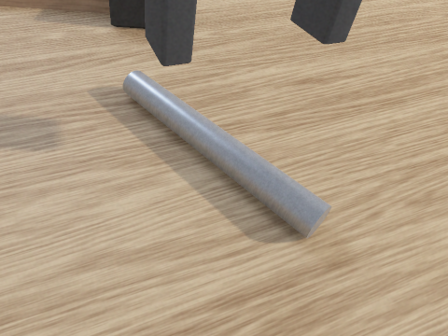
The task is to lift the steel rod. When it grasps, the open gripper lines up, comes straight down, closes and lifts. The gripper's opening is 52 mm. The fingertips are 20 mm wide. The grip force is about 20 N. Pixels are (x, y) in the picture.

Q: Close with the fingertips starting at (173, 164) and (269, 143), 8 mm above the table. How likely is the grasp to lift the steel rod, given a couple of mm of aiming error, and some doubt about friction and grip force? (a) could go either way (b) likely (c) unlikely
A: a
